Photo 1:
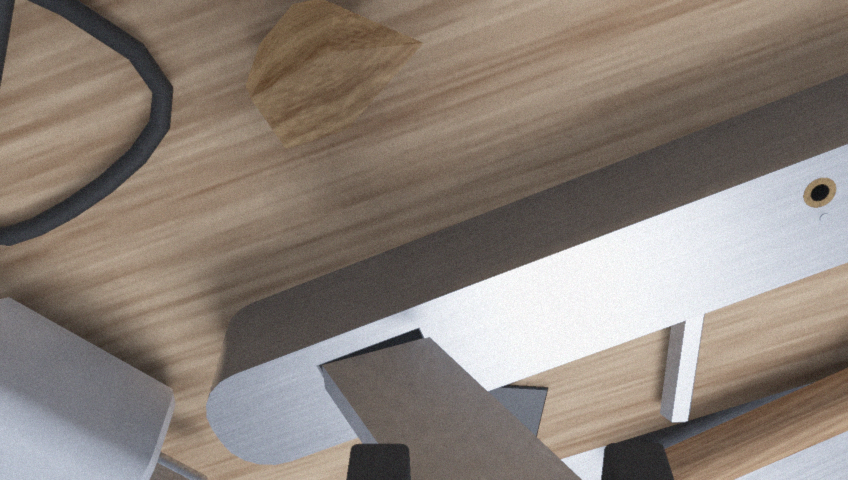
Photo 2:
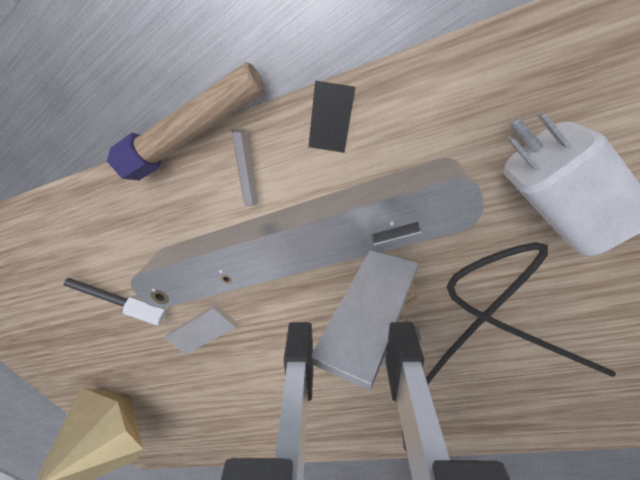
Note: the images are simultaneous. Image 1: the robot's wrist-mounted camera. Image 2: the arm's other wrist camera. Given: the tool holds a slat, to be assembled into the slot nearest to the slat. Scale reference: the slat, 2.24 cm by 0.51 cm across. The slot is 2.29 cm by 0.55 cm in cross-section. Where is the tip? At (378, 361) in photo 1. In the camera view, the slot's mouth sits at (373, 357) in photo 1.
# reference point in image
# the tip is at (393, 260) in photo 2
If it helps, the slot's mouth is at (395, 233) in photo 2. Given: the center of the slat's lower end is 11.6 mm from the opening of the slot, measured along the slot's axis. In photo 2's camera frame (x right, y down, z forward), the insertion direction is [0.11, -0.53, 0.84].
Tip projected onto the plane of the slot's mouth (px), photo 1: (377, 328)
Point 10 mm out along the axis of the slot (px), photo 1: (373, 387)
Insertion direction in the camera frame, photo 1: [-0.07, -0.47, 0.88]
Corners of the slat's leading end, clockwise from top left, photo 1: (321, 364), (429, 336), (430, 358), (324, 388)
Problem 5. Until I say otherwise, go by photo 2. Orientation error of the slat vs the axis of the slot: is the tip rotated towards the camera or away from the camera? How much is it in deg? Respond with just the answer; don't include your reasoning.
Towards, 4 degrees
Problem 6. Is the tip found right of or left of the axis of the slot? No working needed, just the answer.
Left
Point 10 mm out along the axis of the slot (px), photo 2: (397, 244)
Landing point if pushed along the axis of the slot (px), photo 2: (391, 246)
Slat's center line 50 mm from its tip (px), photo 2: (350, 350)
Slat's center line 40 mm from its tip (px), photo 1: (472, 471)
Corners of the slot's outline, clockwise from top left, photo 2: (370, 235), (418, 222), (420, 231), (373, 244)
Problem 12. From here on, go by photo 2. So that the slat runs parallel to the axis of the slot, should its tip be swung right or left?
Left
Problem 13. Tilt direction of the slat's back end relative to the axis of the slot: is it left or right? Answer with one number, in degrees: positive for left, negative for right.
+22
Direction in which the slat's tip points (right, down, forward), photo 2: [0.45, -0.60, 0.66]
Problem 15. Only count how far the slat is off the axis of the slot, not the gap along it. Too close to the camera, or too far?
Too far.
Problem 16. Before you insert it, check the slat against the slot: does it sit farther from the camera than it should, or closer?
Farther
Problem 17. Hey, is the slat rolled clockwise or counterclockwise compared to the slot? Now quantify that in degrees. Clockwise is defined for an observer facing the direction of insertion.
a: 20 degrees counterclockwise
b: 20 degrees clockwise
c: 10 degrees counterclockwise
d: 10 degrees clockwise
b
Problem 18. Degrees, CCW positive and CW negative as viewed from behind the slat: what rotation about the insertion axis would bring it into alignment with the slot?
20°
